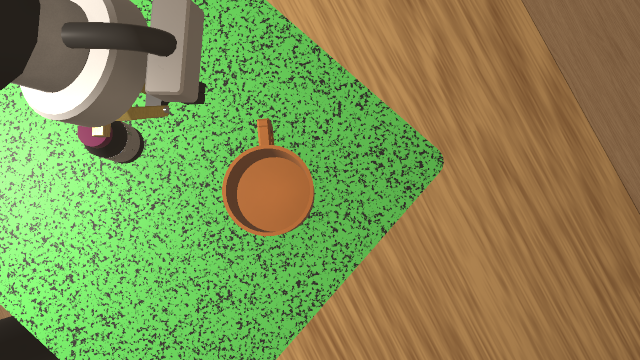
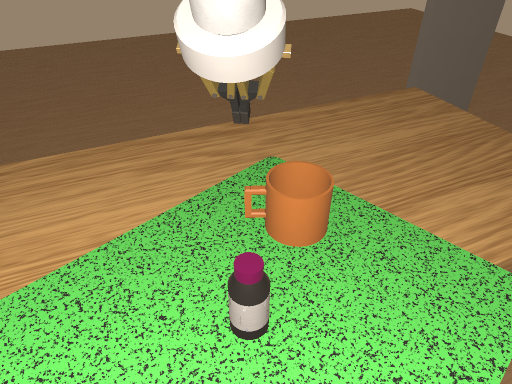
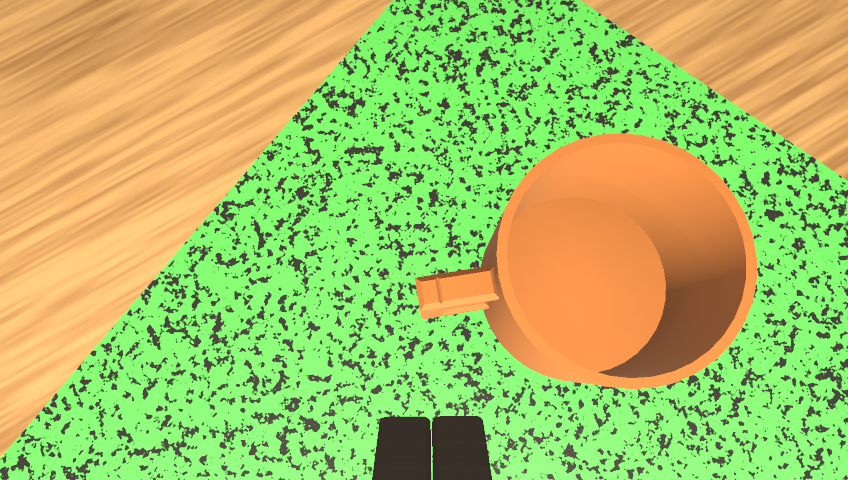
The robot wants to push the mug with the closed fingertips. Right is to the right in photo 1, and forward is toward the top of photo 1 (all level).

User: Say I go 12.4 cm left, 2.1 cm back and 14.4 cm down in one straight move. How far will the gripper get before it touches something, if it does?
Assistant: About 13.5 cm
